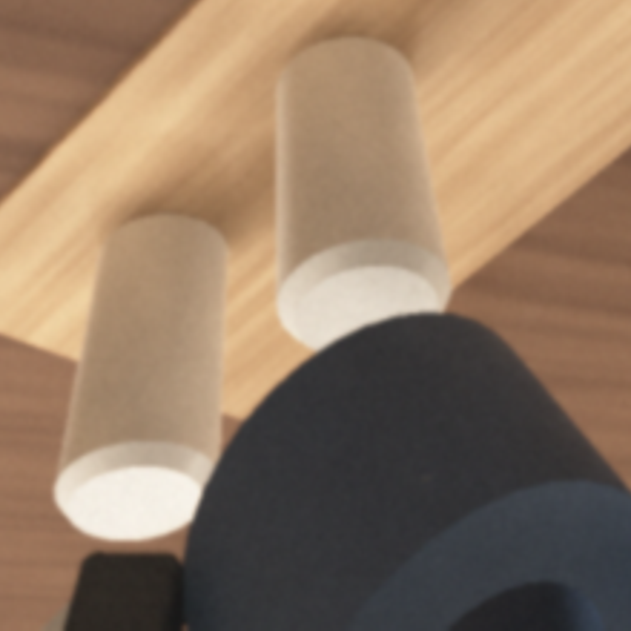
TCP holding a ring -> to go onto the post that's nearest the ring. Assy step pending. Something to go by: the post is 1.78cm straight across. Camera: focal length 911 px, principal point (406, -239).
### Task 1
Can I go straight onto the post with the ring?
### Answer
No. Swing the ring's back end 20 degrees left and 19 degrees away from the camera, pivoting on its leading end. Move the ring 0.9 mm right and 0.8 mm away from the camera. Then guide it straight on.
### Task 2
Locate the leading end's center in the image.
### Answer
(374, 500)
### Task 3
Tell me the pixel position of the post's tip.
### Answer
(366, 313)
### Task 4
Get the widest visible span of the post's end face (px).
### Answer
144 px
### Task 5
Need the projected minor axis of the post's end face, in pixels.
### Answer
89 px
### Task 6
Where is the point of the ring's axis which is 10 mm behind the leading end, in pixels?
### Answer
(430, 608)
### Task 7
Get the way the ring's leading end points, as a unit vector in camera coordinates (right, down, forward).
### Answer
[-0.45, -0.09, 0.89]
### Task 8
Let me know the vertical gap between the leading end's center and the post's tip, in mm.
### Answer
16.4 mm
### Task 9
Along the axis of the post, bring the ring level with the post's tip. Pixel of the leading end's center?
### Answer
(357, 310)
